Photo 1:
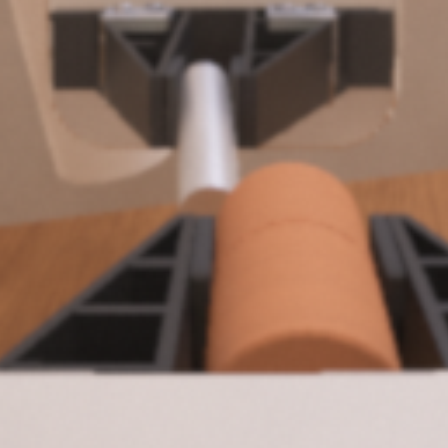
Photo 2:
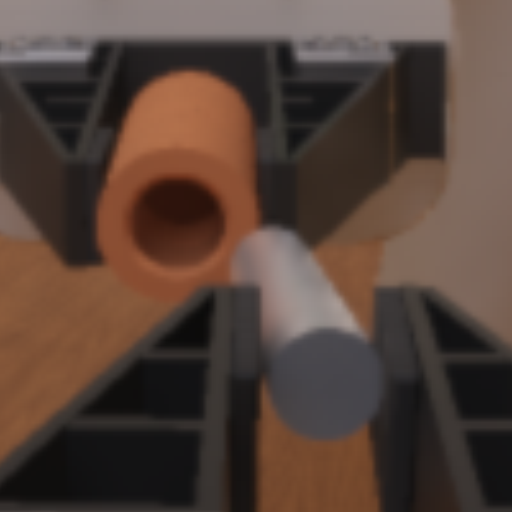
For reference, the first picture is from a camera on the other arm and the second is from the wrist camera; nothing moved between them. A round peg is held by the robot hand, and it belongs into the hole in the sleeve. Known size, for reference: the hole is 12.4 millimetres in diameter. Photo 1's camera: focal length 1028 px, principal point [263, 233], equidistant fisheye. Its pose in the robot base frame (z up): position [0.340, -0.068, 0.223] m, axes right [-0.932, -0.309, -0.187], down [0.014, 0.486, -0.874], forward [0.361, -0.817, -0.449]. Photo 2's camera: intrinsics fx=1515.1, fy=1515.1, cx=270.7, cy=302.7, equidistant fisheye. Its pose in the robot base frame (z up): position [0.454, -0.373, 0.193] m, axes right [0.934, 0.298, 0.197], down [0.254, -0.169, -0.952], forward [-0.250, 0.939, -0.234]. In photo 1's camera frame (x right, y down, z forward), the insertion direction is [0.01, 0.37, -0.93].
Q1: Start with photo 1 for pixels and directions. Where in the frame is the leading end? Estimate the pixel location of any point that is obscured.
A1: [210, 214]
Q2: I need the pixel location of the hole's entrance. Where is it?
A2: [289, 231]
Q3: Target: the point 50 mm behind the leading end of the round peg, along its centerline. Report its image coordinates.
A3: [204, 96]
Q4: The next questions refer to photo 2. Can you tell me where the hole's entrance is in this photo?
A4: [177, 226]
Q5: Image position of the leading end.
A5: [271, 269]
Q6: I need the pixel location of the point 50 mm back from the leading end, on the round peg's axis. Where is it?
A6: [319, 369]
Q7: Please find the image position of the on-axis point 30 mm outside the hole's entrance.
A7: [167, 303]
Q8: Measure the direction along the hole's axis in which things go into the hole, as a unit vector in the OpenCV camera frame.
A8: [-0.02, -0.33, 0.94]
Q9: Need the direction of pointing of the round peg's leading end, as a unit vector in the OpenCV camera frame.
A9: [-0.08, -0.20, 0.98]
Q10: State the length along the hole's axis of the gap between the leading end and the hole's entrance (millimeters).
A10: 12 mm
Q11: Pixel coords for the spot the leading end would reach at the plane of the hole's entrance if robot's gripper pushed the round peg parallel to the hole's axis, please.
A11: [269, 240]
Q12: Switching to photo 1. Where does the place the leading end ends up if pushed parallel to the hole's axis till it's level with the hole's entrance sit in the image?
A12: [207, 244]
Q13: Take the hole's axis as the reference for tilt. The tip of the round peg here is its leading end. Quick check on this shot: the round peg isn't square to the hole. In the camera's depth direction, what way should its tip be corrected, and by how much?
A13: Toward the camera, 8°
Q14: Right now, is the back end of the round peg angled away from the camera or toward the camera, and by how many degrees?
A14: Toward the camera, 8 degrees
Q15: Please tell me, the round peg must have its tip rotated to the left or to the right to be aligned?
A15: To the left.
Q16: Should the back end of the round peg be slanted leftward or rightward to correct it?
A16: It should be slanted rightward.
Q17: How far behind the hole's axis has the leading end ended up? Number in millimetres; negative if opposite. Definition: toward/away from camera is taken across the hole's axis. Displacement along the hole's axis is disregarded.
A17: 2
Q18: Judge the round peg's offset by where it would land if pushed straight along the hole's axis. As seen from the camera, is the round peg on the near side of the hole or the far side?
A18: far
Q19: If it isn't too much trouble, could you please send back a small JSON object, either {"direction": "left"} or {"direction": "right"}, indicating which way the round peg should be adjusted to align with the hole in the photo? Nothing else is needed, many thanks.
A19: {"direction": "right"}
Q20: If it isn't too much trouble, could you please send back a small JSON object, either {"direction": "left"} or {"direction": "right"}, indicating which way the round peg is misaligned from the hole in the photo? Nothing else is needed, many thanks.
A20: {"direction": "left"}
